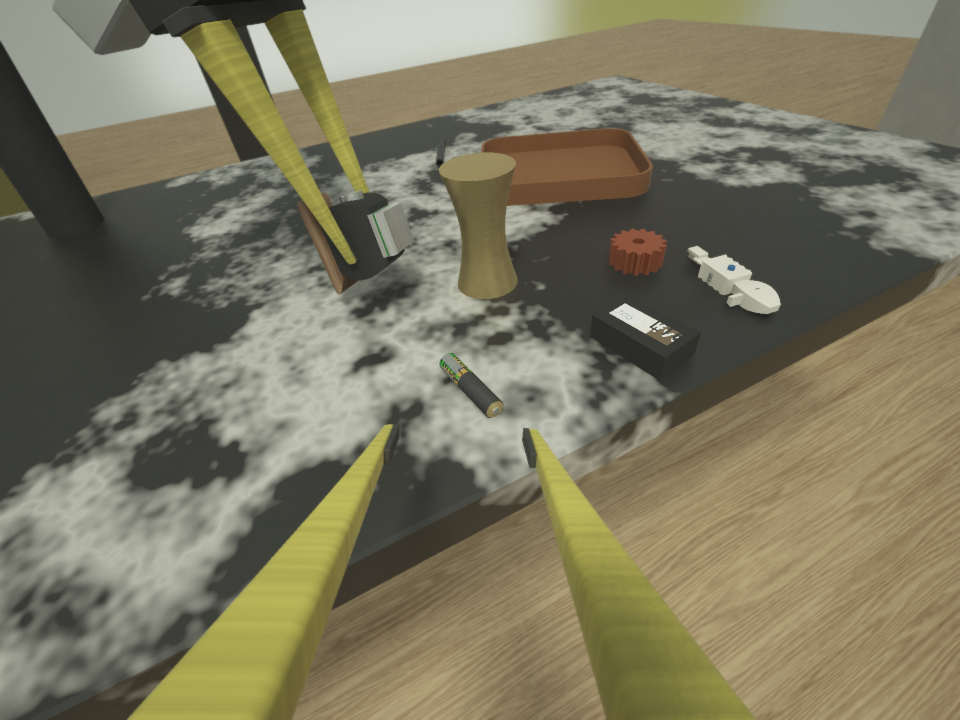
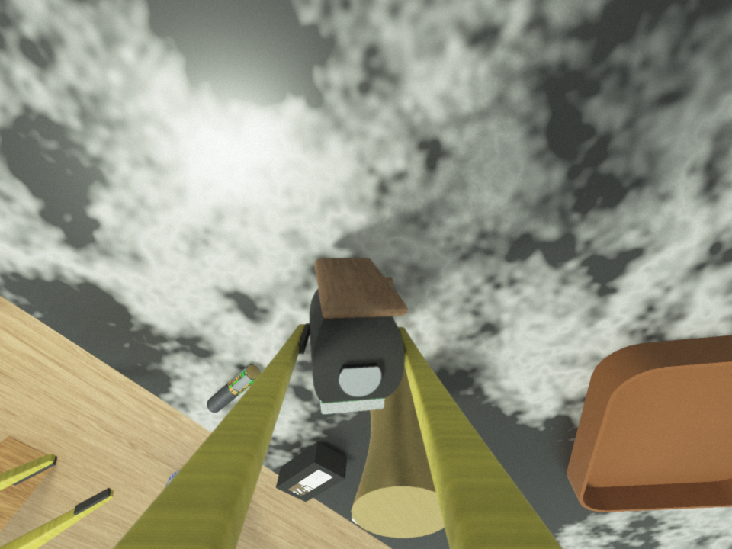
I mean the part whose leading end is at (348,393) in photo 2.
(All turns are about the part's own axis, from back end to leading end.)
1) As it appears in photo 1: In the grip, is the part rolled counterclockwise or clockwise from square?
clockwise

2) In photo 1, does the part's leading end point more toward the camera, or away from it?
toward
